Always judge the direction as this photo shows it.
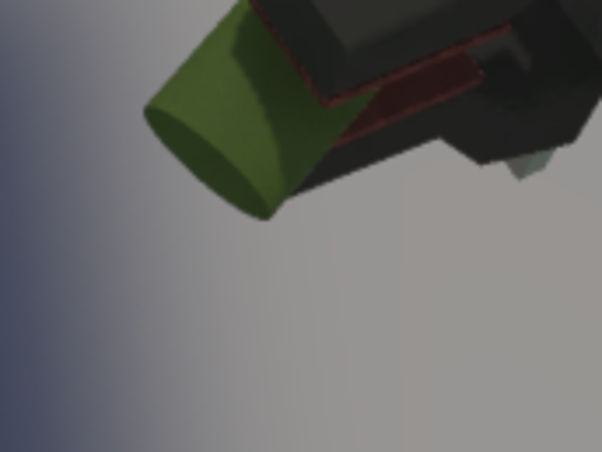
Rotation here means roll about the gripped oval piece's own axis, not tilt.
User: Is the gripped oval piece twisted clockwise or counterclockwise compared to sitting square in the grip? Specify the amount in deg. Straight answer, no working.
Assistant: 11.0° clockwise
